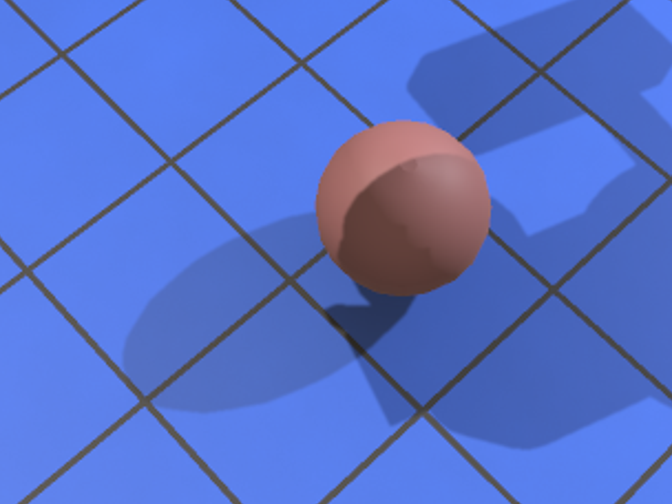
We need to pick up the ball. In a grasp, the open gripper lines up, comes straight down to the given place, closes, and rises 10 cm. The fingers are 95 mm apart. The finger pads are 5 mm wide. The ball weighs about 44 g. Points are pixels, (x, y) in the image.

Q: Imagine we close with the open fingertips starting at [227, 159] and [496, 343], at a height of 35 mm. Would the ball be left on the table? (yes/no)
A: yes
